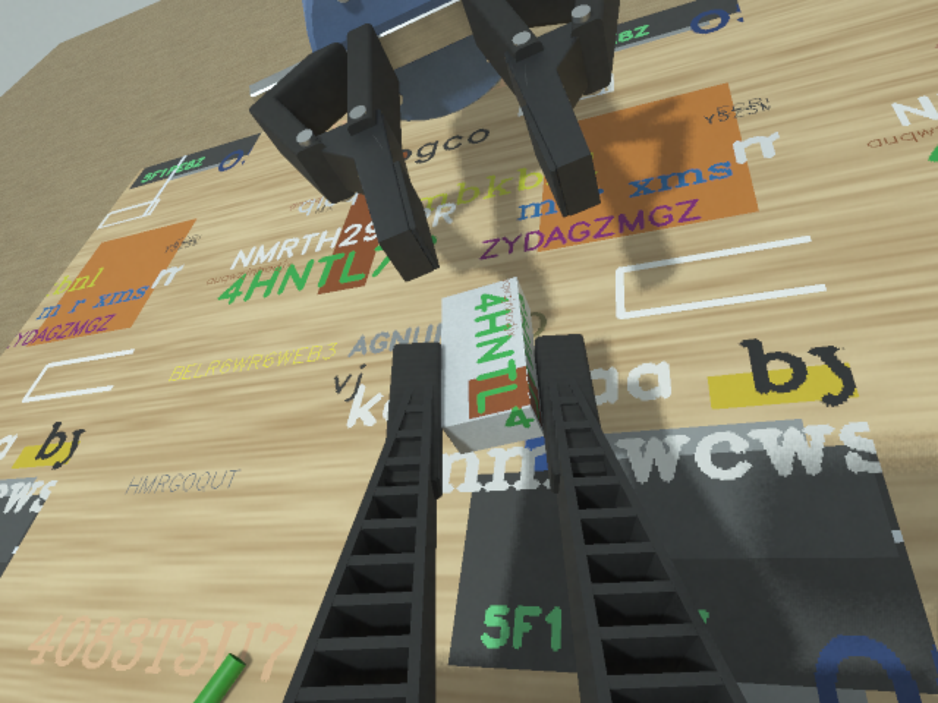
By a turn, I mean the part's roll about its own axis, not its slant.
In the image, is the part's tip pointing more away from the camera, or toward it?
Away
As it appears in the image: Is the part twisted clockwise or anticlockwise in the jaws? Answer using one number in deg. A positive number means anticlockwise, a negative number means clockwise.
17
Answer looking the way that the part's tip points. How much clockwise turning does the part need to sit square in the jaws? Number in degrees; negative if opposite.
17
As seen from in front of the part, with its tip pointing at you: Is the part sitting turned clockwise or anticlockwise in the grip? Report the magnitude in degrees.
17 degrees clockwise
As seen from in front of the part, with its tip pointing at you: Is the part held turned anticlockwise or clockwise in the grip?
Clockwise
